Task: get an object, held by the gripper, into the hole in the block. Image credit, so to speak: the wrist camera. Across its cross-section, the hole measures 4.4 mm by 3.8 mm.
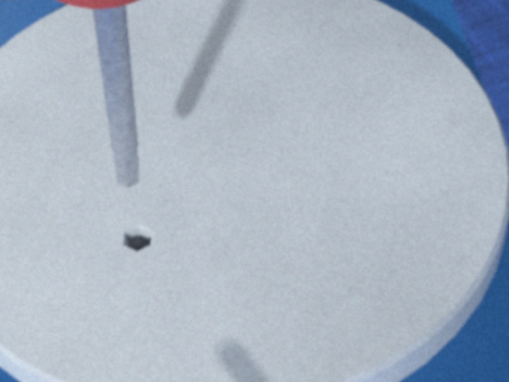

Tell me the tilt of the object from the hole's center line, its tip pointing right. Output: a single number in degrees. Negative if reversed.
-2
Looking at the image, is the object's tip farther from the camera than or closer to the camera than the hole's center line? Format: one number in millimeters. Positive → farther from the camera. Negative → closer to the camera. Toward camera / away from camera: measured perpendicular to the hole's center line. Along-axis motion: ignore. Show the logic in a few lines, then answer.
Tip at [128, 177], hole at [138, 237]
Gap along the axis ≈ 12.4 mm
Pushed straight in, it lands at [139, 235]
Its miss has a component of 2.2 px farther from the camera
Scale that way ≈ 5.5 px/mm
Offset = 2.2 / 5.5 = 0.4 mm
Answer: 0.4
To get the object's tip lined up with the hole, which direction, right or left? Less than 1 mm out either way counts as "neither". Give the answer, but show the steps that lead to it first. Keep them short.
Tip at [128, 177], hole at [138, 237]
Gap along the axis ≈ 12.4 mm
Pushed straight in, it lands at [139, 235]
Its miss has a component of 1.8 px right
Scale that way ≈ 6.79 px/mm
Offset = 1.8 / 6.79 = 0.3 mm
Answer: neither
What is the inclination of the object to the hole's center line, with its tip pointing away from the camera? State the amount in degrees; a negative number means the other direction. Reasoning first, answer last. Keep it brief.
If it were straight, the object would be seen about 43° from end-on
It's seen about 25° from end-on
Its rear end leans 43 - 25 = 18° closer to the camera, so its tip points farther from the camera
Answer: 18
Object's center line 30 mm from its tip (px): [115, 63]
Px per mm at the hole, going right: 6.8
